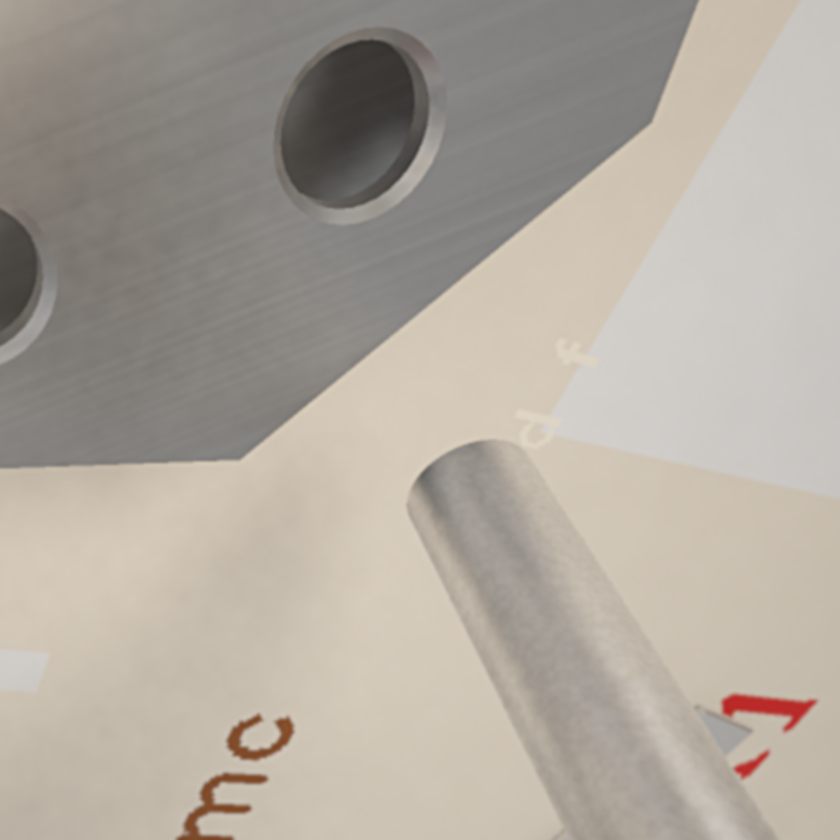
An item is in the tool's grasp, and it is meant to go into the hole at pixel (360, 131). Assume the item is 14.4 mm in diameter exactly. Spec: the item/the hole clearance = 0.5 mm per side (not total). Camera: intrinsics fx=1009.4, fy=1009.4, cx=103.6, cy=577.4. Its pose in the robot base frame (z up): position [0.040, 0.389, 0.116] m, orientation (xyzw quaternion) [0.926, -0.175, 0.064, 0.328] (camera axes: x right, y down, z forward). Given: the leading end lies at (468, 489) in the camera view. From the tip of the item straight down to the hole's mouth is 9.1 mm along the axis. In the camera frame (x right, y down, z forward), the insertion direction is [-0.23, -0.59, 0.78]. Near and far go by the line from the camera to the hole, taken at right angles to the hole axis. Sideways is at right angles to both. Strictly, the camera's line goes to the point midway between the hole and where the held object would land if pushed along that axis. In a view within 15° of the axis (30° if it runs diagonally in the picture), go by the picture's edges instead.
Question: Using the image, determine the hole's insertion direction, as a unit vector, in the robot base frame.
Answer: [0.00, 0.00, -1.00]

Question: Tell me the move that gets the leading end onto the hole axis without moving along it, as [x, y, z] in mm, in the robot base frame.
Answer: [-3.8, 39.7, 0.0]

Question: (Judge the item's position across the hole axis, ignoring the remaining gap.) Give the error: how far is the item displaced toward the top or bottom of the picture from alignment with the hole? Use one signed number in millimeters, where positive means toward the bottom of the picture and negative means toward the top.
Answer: +20.1 mm

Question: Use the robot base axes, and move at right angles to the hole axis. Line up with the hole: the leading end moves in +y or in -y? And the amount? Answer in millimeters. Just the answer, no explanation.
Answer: 39.7 mm +y

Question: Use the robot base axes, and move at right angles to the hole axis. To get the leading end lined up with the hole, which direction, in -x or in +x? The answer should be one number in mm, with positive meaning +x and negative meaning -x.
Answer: -3.8

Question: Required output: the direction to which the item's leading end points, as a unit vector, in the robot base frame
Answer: [0.14, 0.14, -0.98]

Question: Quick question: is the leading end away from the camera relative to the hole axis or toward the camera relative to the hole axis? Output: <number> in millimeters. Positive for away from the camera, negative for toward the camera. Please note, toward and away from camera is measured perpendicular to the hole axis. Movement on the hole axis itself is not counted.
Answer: +34.5

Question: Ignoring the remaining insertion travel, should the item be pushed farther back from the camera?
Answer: No.
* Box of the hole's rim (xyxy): [285, 41, 435, 212]
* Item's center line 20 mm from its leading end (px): (544, 621)
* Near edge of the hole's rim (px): (307, 81)
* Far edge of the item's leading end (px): (504, 513)
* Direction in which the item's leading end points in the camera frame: [-0.13, -0.72, 0.68]
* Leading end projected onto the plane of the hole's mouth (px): (430, 450)
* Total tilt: 11.3°
